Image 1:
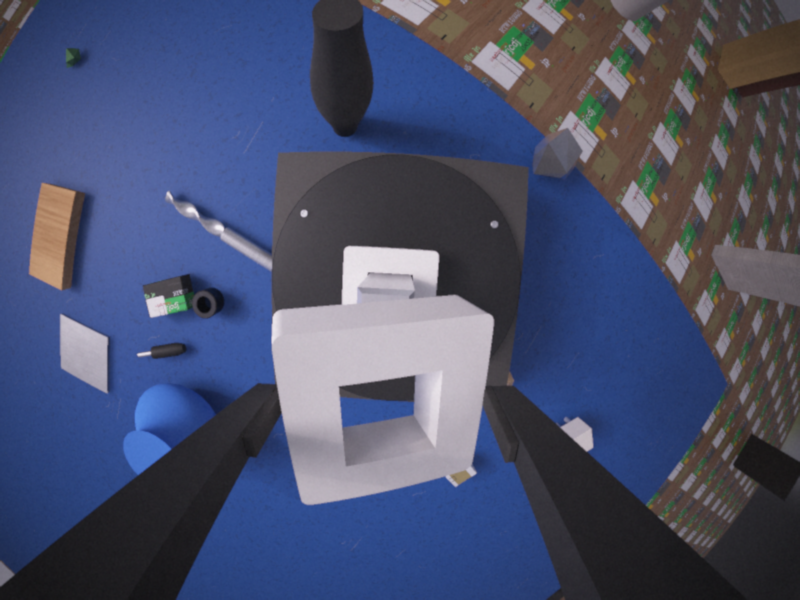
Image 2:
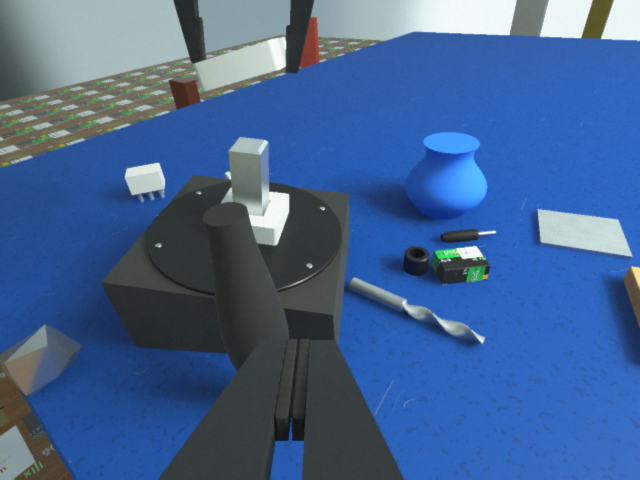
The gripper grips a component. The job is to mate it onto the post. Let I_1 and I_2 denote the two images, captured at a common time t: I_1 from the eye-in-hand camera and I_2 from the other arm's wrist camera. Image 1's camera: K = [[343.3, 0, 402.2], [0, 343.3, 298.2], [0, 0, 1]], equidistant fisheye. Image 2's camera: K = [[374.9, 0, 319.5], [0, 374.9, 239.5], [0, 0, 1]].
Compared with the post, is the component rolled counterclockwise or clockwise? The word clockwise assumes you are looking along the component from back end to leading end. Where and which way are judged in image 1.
Counterclockwise

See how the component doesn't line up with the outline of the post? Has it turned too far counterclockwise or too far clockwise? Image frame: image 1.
counterclockwise

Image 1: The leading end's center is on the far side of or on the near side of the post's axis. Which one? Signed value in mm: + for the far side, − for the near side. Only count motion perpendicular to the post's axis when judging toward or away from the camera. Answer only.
+9.8

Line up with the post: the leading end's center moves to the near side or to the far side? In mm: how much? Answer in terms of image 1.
9.8 mm to the near side

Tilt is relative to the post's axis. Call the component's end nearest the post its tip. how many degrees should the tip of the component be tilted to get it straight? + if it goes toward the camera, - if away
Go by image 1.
-4°

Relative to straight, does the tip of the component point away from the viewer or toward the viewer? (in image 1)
toward

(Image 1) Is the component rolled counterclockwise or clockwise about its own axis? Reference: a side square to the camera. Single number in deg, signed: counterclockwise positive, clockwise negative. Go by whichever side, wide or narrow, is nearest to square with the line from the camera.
-22
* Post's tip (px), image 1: (384, 317)
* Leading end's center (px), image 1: (374, 387)
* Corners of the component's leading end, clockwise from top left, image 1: (271, 310), (462, 294), (448, 437), (296, 466)
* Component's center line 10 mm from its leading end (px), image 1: (385, 408)
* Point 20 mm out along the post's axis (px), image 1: (381, 332)
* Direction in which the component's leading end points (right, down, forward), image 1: [-0.33, -0.28, 0.90]
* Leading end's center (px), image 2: (250, 76)
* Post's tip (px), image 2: (248, 143)
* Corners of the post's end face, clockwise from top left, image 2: (240, 137), (264, 139), (258, 150), (232, 147)
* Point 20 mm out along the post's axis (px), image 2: (247, 113)
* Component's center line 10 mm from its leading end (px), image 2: (244, 59)
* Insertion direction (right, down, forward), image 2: [-0.06, 0.79, 0.61]
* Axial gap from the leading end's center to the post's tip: 40.4 mm
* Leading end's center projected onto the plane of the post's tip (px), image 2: (253, 137)
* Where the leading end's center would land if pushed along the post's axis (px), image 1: (382, 343)

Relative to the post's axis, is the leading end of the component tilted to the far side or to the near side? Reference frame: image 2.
Near side

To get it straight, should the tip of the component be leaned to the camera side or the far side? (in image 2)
Lean it 12° to the far side.

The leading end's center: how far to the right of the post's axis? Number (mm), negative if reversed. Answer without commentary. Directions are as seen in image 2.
+3.0

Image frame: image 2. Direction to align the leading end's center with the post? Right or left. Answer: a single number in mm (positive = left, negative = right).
+3.0
